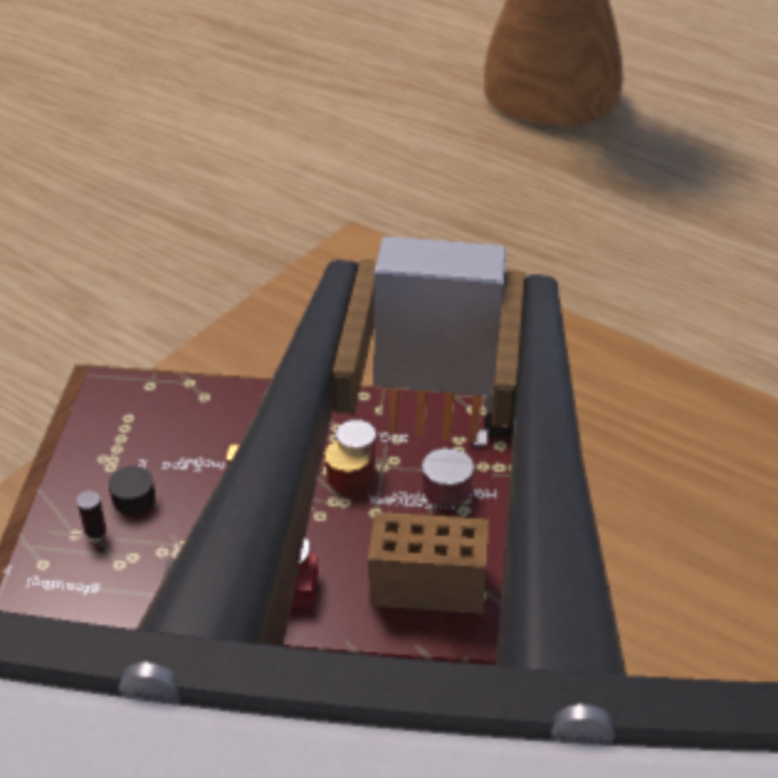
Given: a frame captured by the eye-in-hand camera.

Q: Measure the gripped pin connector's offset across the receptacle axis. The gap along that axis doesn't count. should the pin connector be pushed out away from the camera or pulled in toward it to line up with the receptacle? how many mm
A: pulled in toward the camera, 4 mm
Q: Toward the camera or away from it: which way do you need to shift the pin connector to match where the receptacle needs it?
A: Toward
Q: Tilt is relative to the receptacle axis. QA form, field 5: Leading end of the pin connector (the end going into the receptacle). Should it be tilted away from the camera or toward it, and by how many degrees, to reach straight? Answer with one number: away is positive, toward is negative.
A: 2°
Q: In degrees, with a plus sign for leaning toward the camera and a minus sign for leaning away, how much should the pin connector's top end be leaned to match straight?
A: +2°
